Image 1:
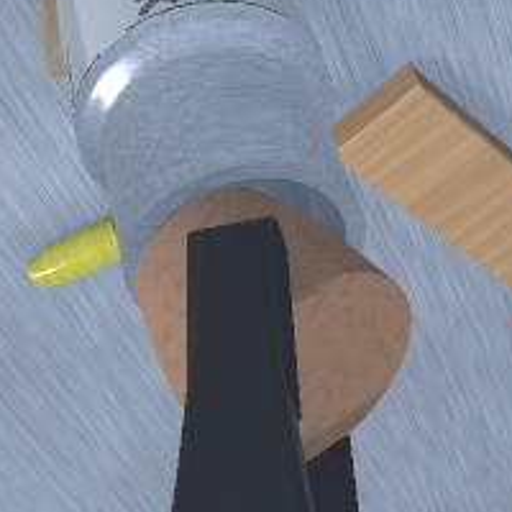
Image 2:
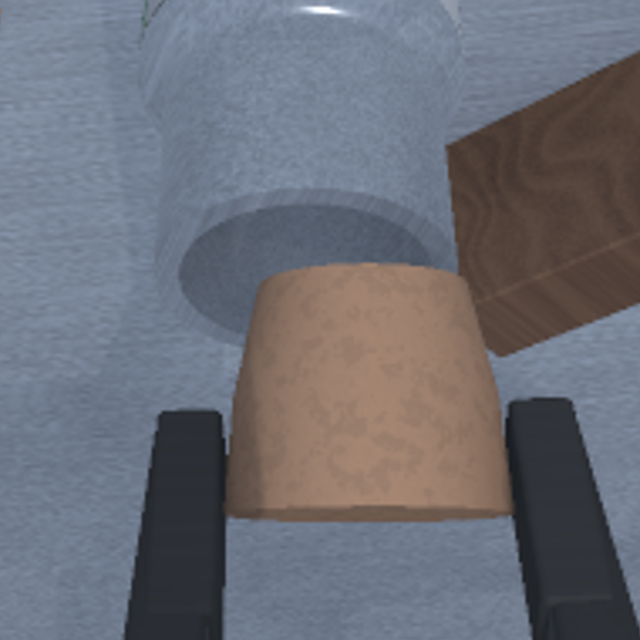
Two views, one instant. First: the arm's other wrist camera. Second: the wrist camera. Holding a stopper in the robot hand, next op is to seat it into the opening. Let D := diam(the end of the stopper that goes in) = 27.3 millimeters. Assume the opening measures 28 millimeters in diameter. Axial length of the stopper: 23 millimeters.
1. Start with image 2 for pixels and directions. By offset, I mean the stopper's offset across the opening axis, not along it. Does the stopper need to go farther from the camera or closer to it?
Farther from the camera, by 4.2 mm.
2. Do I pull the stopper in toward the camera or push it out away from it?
Push it out away from the camera, 4.2 mm.
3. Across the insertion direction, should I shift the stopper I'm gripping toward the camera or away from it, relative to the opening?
I should shift it away from the camera.
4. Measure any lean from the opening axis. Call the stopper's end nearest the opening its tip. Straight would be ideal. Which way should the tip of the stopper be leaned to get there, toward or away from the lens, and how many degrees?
Away from the lens, 20°
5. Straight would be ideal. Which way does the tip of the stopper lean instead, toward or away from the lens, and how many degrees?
Toward the lens, 20°
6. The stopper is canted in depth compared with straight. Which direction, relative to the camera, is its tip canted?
Toward the camera
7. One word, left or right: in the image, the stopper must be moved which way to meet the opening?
left
